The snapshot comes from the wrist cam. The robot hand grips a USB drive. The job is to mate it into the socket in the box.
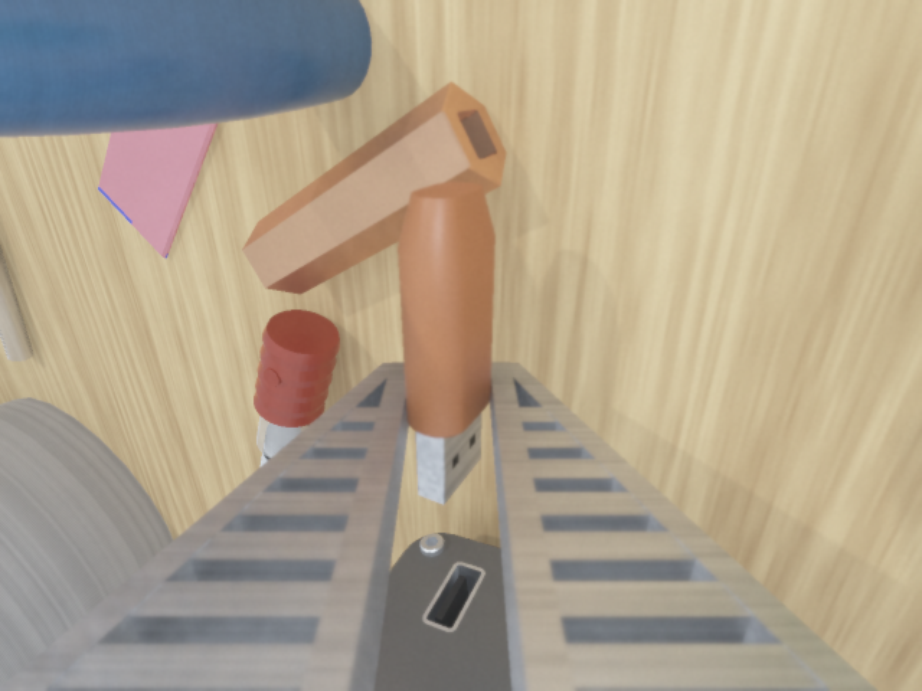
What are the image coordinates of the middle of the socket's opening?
(455, 594)

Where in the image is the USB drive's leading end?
(451, 476)

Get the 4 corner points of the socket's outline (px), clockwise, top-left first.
(458, 564), (482, 572), (451, 629), (425, 619)

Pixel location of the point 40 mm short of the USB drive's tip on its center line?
(448, 213)

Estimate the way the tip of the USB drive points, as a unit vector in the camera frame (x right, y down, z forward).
[0.00, 0.89, 0.45]

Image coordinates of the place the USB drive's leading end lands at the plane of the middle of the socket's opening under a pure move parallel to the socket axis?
(466, 599)

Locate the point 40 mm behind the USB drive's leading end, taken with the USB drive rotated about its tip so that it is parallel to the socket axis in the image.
(418, 213)

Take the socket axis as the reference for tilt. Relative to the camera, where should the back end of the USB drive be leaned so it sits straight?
Away from the camera

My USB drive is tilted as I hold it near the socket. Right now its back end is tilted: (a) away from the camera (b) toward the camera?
b

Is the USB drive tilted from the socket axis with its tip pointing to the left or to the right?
left

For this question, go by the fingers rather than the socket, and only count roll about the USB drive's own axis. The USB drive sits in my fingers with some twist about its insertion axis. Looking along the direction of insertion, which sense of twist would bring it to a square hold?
Counterclockwise

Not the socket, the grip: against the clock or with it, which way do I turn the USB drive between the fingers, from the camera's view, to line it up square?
against

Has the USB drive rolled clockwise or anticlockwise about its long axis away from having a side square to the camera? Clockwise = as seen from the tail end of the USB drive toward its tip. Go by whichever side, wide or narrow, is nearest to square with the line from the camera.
clockwise

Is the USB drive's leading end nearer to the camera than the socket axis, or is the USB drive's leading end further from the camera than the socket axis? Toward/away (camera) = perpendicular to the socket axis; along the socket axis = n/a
nearer

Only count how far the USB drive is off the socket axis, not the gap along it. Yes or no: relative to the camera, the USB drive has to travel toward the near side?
No
